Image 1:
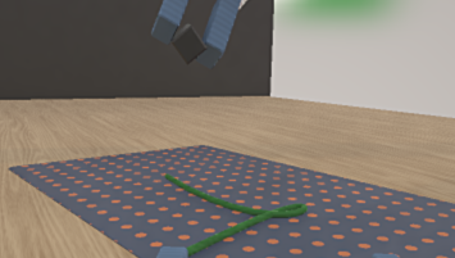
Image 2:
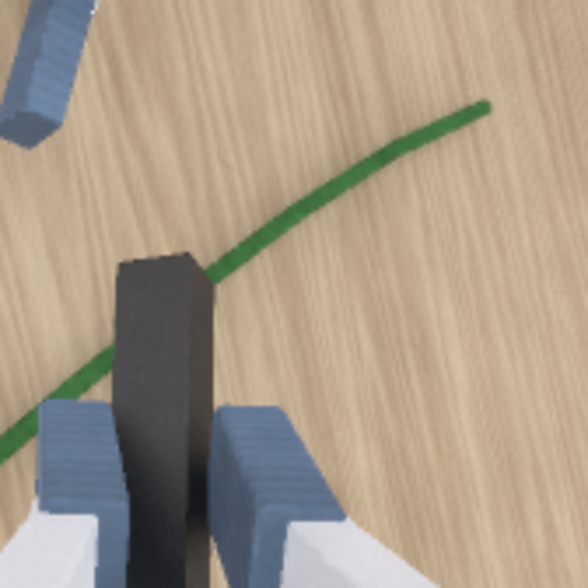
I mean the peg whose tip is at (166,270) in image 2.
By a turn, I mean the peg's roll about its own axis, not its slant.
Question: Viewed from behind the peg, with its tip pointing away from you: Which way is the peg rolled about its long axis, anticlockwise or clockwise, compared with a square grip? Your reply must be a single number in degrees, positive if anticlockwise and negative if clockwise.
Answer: 26

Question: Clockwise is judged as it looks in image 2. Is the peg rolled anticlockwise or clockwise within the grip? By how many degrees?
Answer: 26 deg anticlockwise

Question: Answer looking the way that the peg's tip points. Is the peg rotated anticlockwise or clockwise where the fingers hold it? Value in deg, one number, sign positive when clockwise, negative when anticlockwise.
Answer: -26
